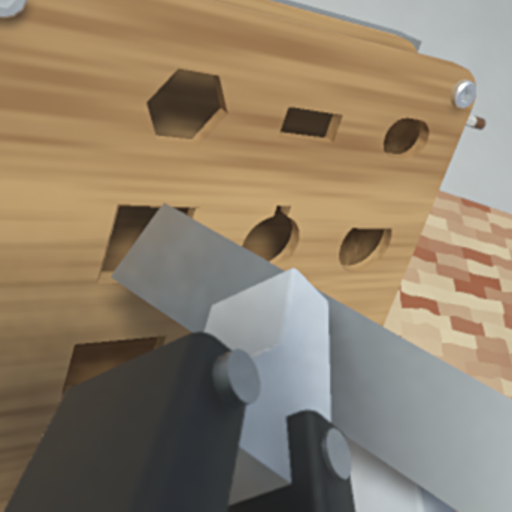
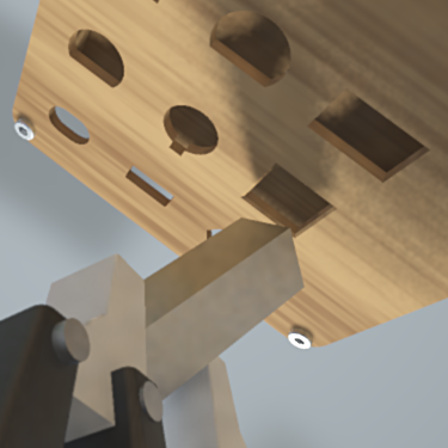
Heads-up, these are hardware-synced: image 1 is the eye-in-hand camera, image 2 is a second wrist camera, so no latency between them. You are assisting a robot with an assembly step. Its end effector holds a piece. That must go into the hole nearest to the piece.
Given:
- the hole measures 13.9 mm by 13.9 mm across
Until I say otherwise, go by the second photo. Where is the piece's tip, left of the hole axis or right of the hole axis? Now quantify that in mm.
1.8 mm right
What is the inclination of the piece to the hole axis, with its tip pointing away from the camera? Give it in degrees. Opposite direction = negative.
3
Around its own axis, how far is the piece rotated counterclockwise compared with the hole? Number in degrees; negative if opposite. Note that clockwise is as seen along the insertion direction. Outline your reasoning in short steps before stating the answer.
Across its tip, its midline runs from [264, 222] to [278, 279]
Matched to the hole, that would run from [252, 224] to [292, 278]
So it's rolled about 35° clockwise
Final answer: -35
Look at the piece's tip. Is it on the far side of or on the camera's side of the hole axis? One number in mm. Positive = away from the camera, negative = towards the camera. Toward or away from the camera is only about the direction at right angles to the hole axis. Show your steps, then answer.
The second photo: tip at [271, 251], hole at [285, 202]
The first photo: tip at [158, 254], hole at [149, 244]
Let g be the gap along the axis, d the offset away from the second photo's camera, and s the offset to the right in the second photo
s ≈ 1.8 mm
In the second photo it looks 10.1 mm out along the axis: 0.75 g + 0.66 d - 0.01 s = 10.1
In the first photo it looks 2.1 mm out along the axis: 0.62 g - 0.71 d - 0.34 s = 2.1
Solving: g = 9.5 mm, d = 4.5 mm
Final answer: 4.5
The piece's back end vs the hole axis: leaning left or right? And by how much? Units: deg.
22° left
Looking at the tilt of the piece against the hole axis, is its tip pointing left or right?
right
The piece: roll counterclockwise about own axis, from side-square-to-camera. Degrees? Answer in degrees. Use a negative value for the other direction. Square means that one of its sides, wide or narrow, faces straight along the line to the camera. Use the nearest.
-35
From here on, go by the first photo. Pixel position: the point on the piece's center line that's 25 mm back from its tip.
[283, 331]
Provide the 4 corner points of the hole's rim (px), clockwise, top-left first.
[120, 207], [197, 210], [176, 278], [100, 280]
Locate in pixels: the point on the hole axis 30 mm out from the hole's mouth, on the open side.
[225, 355]
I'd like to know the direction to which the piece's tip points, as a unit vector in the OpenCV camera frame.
[-0.81, -0.36, 0.45]
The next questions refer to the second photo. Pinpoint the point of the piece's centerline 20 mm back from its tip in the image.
[200, 301]
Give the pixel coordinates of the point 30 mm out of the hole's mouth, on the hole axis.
[227, 316]
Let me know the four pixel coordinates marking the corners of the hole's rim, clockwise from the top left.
[243, 197], [276, 165], [333, 208], [294, 235]
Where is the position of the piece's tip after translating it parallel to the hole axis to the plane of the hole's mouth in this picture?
[287, 219]
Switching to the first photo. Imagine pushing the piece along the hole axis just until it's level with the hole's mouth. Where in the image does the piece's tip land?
[138, 224]
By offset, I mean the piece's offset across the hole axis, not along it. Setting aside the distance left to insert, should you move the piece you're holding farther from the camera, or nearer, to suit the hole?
Farther
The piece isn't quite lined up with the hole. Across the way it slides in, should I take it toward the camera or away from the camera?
away
